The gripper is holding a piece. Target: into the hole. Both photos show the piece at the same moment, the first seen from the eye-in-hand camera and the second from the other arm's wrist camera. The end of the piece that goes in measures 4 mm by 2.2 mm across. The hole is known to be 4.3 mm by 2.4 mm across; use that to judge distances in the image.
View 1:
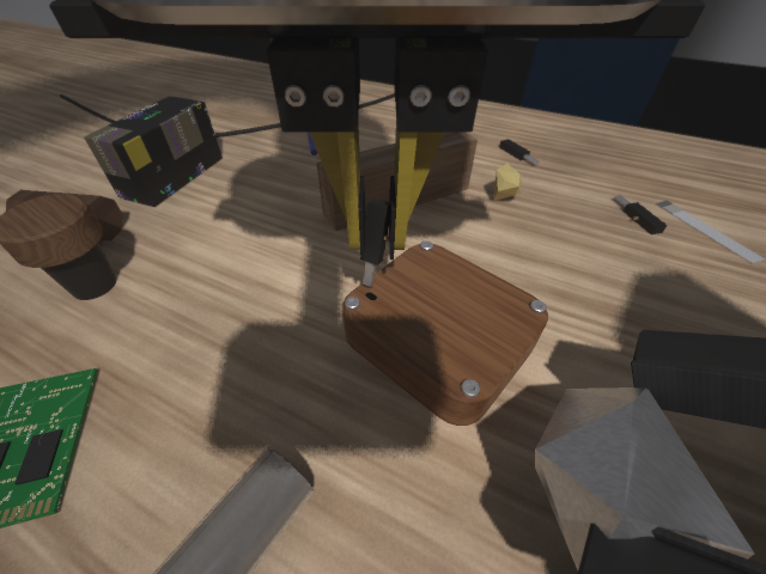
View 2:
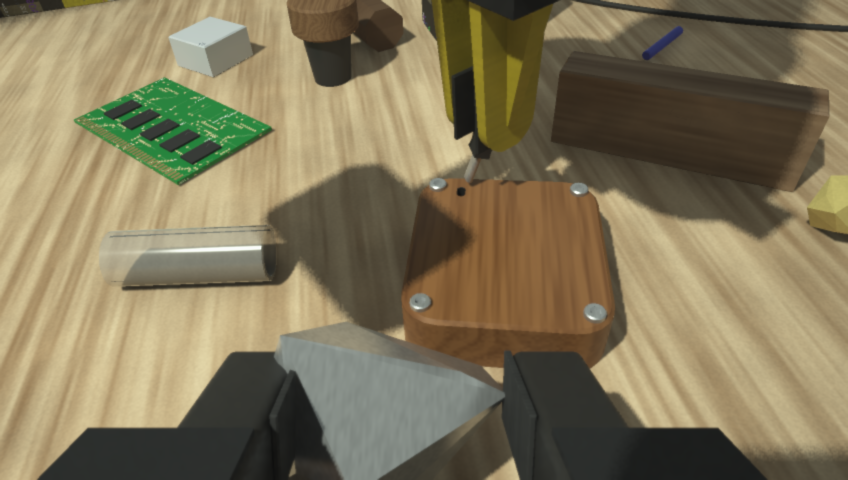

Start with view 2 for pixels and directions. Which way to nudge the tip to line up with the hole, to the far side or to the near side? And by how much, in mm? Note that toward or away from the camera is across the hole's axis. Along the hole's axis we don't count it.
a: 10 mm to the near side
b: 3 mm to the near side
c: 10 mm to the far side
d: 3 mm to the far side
b

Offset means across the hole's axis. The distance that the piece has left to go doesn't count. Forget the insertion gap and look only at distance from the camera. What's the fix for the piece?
Move it toward the camera.

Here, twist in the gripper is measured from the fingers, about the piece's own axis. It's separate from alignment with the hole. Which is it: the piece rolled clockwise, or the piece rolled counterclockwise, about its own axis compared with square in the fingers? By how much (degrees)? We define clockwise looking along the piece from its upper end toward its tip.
Unclear from this view: probably between 47 degrees clockwise and 19 degrees clockwise. I'd look again from closer, or from another side.

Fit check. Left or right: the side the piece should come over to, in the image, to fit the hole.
Left

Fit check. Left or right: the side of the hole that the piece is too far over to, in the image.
Right

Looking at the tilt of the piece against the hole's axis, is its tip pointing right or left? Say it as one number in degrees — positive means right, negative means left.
-17

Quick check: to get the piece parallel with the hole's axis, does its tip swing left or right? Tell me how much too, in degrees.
right, 17 degrees

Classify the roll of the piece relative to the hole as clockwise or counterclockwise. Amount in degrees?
Hard to tell from this view: probably between 1 degree counterclockwise and 29 degrees counterclockwise. A closer look or another angle would help.

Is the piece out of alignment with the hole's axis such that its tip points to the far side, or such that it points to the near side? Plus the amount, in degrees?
near side, 3 degrees
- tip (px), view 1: [367, 284]
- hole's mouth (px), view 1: [371, 296]
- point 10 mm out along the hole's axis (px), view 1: [370, 276]
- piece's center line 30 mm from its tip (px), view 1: [380, 204]
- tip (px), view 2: [468, 179]
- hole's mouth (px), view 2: [461, 191]
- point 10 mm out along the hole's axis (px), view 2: [461, 164]
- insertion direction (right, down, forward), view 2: [0.05, 0.73, 0.68]
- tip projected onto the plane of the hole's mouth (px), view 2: [467, 185]
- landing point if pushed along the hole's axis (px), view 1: [367, 288]

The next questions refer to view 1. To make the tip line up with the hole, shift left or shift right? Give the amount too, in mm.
right, 1 mm

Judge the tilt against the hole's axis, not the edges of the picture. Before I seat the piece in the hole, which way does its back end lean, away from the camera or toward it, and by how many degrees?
Away from the camera, by 15 degrees.
